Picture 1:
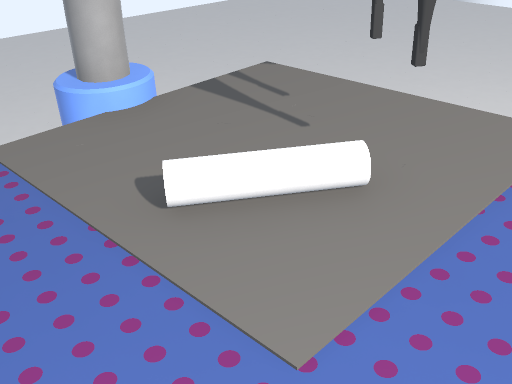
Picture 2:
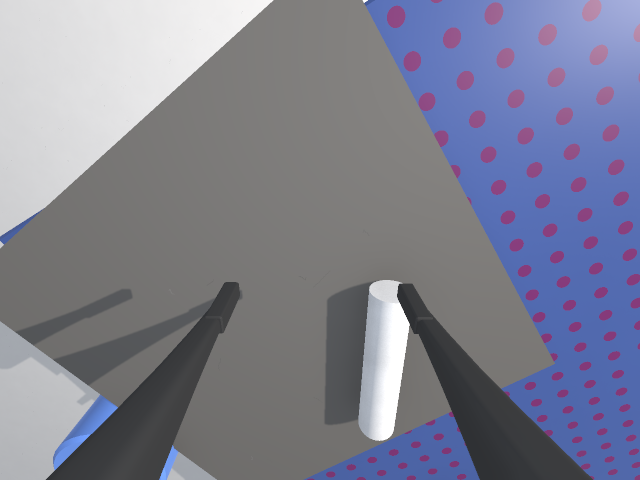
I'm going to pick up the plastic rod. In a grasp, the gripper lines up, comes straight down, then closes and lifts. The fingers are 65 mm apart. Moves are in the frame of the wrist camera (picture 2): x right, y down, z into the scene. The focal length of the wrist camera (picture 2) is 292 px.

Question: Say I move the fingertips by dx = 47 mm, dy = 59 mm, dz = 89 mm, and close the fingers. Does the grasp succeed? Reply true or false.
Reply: true

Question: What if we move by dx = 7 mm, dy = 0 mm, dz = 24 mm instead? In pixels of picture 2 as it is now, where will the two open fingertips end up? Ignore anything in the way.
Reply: (266, 281) and (398, 281)

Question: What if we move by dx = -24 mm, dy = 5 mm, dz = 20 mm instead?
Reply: (199, 292) and (335, 293)

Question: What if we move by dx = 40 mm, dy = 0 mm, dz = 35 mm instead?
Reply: (334, 278) and (456, 279)
